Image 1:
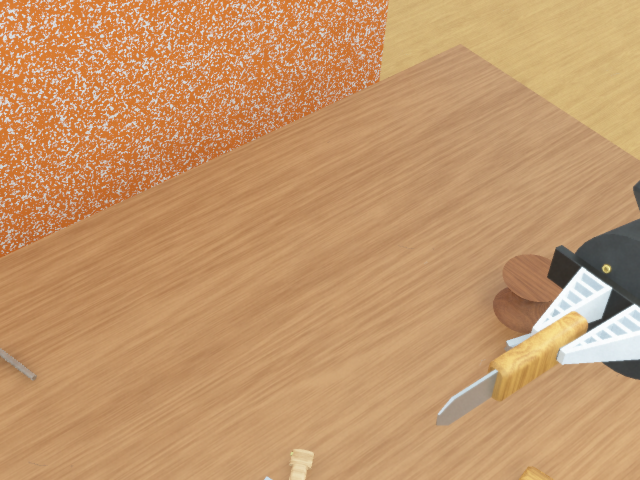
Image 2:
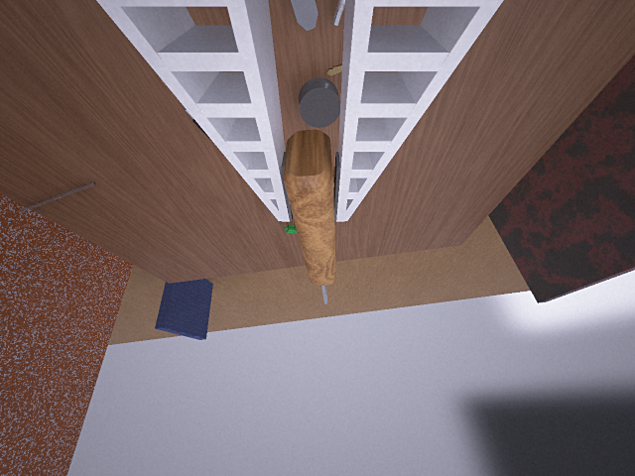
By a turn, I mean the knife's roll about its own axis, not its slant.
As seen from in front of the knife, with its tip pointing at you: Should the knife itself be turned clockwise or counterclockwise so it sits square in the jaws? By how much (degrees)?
Counterclockwise, 2°

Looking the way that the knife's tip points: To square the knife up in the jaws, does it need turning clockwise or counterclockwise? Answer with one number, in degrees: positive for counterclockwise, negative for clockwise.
-2

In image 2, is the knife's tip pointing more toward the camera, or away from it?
Away

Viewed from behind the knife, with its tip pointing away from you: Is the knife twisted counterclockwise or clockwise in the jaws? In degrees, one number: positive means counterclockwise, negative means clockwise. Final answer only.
+2
